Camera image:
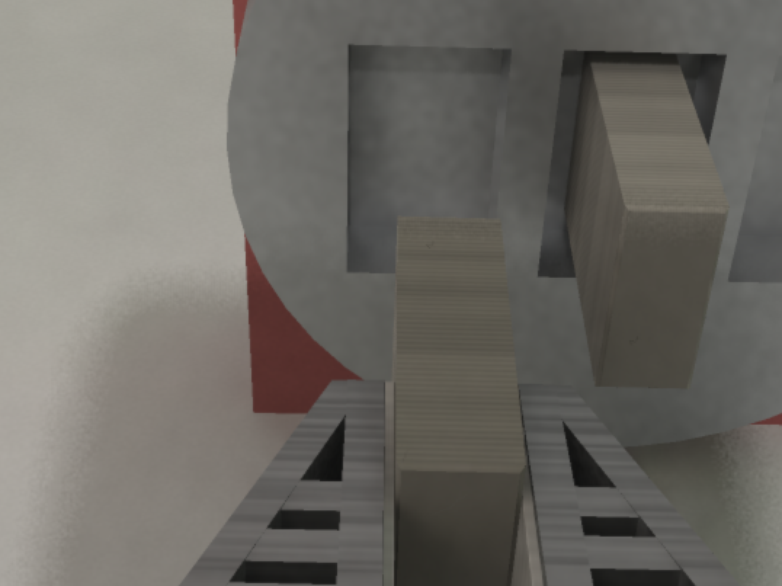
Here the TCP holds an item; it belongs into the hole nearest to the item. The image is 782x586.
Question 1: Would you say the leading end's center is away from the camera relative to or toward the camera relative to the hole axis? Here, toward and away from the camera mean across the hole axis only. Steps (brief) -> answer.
Leading end at (443, 308), hole at (424, 167)
Gap along the axis ≈ 20.3 mm
Pushed straight in, it lands at (438, 188)
Its miss has a component of 21.9 px away from the camera
Scale that way ≈ 7.67 px/mm
Offset = 21.9 / 7.67 = 2.9 mm
=> Away
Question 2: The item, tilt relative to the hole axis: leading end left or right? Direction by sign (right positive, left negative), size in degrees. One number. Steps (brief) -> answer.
Leading end at (443, 308)
30 mm back along its center line: (452, 555)
If it were straight, that would be at (453, 555)
The difference has a component of 0.7 px left
At about 12.89 px/mm, that's 0.7 / 12.89 = 0.1 mm
Its tail end leans asin(0.1 / 30) = 0° that way
=> 0
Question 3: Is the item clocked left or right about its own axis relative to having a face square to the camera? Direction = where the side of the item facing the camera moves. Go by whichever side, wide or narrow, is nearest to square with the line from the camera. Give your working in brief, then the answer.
Across its leading end, its midline runs from (398, 307) to (487, 309)
Square to the camera, that would run from (398, 309) to (487, 306)
So it's rolled about 5° right
=> Right
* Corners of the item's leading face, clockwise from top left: (402, 217), (495, 219), (480, 390), (395, 388)
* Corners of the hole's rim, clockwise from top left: (348, 44), (511, 48), (491, 275), (346, 272)
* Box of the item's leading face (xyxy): [395, 217, 495, 390]
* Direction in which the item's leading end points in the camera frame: [0.01, -0.59, 0.81]
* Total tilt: 0°
